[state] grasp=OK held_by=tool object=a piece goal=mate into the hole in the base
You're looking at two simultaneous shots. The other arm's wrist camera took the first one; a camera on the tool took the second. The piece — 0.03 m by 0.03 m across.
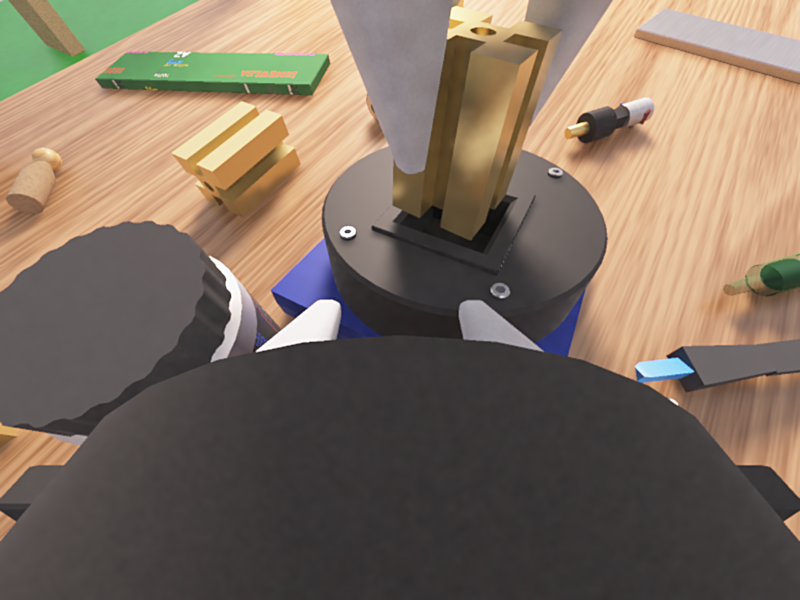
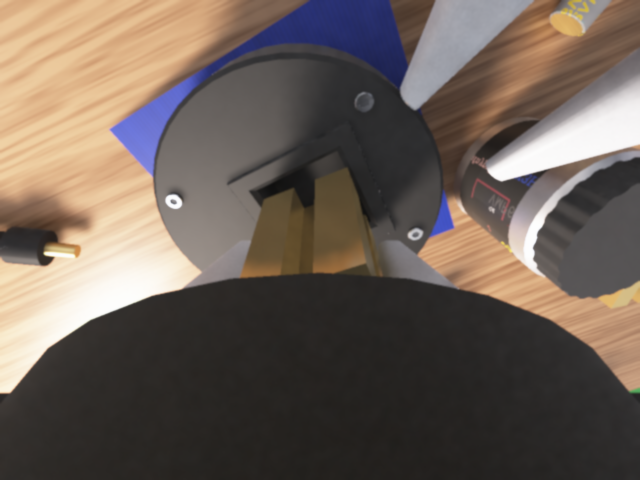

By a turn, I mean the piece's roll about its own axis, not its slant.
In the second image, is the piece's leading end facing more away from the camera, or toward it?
Away

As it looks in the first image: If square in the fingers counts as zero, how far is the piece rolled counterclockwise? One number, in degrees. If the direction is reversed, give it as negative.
22

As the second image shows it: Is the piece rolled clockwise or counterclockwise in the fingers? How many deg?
22° counterclockwise
